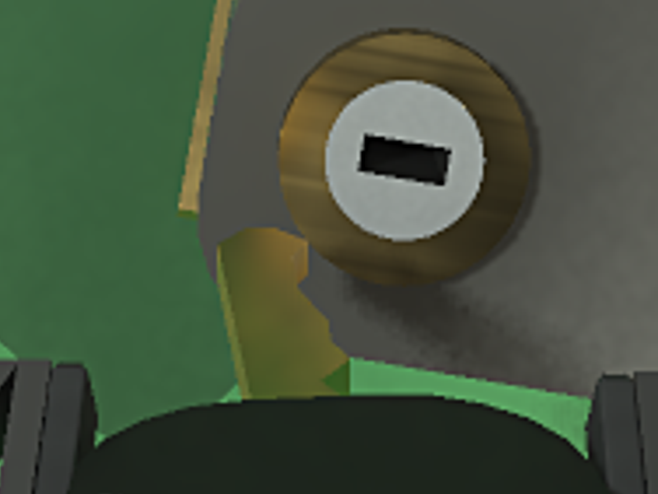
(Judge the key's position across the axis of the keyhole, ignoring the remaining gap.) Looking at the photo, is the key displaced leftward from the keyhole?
Yes

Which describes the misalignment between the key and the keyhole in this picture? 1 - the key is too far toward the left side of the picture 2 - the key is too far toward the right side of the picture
1

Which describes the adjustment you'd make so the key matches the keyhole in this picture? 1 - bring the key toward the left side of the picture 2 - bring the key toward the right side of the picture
2

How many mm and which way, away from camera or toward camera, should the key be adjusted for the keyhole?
1 mm toward the camera.

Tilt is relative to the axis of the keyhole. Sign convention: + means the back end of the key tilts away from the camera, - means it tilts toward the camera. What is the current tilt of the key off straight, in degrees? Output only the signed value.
+2

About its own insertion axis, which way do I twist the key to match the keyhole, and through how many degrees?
Clockwise, through 10 degrees.

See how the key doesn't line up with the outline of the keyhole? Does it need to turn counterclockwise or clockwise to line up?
clockwise

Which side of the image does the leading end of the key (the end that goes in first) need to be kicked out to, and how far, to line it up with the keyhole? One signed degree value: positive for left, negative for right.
-6°
